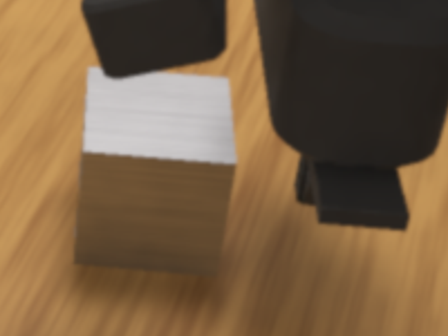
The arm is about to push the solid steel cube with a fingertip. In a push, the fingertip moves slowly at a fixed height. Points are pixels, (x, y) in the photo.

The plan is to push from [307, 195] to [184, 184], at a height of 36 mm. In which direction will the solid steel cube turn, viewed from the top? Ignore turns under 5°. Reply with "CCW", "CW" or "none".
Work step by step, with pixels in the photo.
In the photo, it goes mostly left.
The center of mass is at [151, 170]. Projected to the push's height, it's at [155, 142].
The push's line passes below the center of mass.
Pushing left, below the center of mass, turns it clockwise.
Answer: CW
